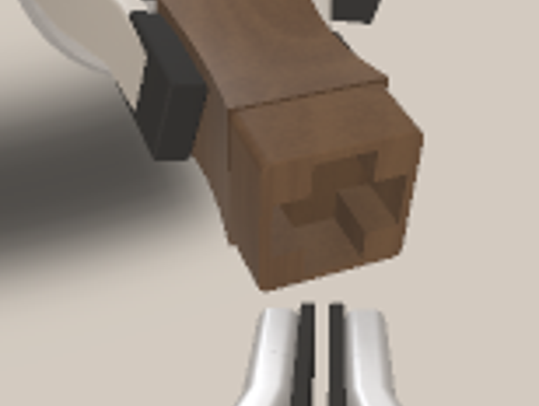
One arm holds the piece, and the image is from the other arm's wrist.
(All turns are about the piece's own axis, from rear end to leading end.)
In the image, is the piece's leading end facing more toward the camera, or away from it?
toward

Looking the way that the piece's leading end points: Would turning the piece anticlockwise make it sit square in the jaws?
yes

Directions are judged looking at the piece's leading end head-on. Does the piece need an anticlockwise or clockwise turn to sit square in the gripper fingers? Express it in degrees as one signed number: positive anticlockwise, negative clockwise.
-15

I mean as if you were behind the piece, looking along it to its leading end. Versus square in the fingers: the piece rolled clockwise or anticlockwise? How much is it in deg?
15° clockwise

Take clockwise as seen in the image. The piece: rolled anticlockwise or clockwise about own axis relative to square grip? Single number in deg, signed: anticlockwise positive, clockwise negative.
15
